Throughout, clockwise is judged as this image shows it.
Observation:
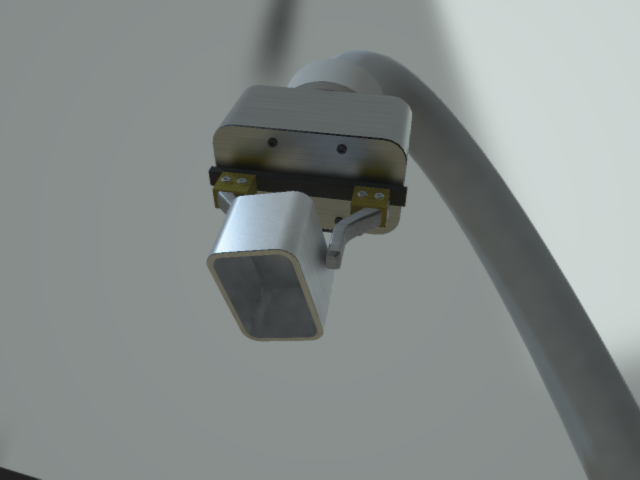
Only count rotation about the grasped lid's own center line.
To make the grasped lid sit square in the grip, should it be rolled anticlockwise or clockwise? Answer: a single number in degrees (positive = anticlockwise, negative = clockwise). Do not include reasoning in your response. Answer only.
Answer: -13

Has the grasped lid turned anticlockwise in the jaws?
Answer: Yes
